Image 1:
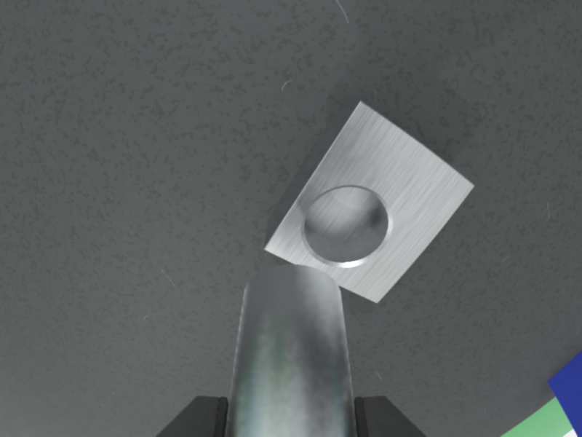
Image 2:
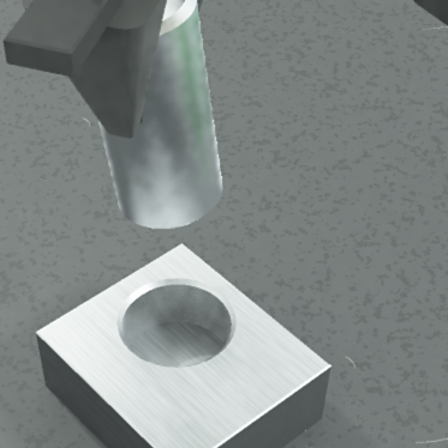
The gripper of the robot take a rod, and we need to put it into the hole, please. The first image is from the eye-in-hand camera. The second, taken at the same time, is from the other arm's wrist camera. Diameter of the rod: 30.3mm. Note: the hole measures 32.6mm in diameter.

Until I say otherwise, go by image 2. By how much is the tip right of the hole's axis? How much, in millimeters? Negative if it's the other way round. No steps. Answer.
-1
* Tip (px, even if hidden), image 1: (292, 294)
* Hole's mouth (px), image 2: (176, 321)
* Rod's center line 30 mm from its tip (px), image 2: (154, 108)
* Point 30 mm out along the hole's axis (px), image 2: (175, 247)
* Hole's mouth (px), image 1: (347, 228)
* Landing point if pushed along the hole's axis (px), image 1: (292, 248)
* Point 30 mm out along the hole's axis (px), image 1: (362, 276)

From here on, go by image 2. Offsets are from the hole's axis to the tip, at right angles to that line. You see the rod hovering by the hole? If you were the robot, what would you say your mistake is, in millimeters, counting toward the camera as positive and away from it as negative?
-23 mm

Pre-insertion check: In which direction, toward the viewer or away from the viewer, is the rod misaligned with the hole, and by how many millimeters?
Away from the viewer, 23 mm

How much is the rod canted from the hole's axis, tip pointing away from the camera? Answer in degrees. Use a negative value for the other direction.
-3
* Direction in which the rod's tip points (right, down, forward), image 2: [0.15, 0.62, 0.77]
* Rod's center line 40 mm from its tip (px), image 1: (291, 414)
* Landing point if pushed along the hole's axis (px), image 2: (172, 266)
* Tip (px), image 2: (171, 198)

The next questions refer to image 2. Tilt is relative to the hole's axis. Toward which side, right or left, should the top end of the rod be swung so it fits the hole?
right

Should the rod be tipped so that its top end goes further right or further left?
right
